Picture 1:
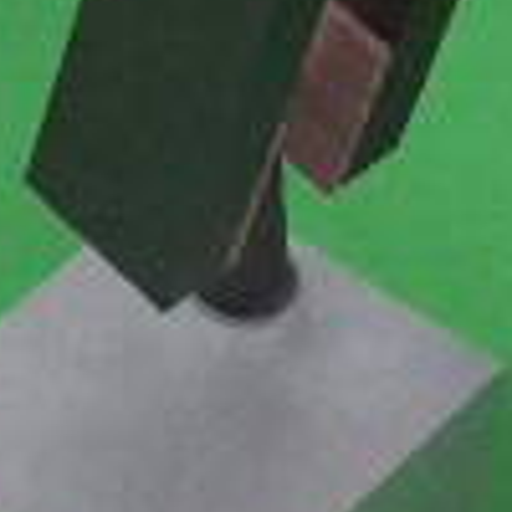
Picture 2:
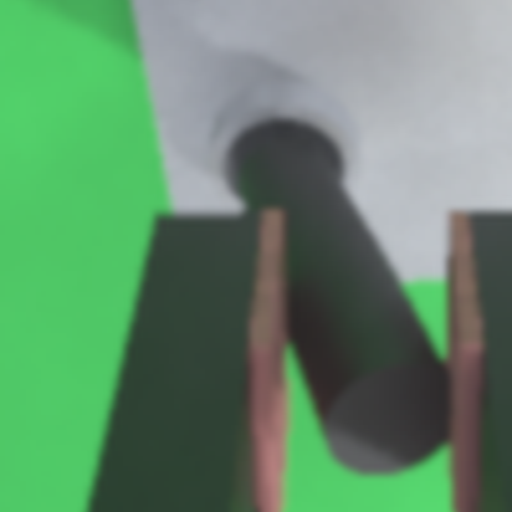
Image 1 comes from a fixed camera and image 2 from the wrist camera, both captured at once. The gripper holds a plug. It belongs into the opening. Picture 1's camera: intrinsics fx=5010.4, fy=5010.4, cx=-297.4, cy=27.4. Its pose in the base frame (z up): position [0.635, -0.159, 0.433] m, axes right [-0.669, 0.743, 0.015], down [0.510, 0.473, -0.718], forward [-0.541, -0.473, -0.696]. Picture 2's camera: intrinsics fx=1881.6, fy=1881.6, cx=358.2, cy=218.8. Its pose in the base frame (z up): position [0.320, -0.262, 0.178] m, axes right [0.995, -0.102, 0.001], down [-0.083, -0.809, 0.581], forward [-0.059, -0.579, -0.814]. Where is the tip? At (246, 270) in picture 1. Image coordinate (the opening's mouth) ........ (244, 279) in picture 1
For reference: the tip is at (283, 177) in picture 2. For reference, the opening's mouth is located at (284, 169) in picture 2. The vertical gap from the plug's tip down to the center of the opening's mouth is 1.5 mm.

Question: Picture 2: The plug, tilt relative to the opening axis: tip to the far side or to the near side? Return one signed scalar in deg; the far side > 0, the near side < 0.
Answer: 2

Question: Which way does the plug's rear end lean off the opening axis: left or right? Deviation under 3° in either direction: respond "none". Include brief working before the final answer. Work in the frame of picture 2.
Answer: Tip at (283, 177)
30 mm back along its center line: (365, 357)
If it were straight, that would be at (273, 368)
The difference has a component of 92.0 px right
At about 11.28 px/mm, that's 92.0 / 11.28 = 8.2 mm
Its rear end leans asin(8.2 / 30) = 16° that way, so its tip points left
So: right
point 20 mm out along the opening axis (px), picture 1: (261, 155)
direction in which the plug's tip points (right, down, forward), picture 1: [0.18, 0.56, 0.81]
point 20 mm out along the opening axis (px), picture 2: (277, 289)
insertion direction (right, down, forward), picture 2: [0.00, -0.58, 0.81]
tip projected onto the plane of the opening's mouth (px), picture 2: (284, 169)
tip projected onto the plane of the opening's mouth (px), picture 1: (245, 279)
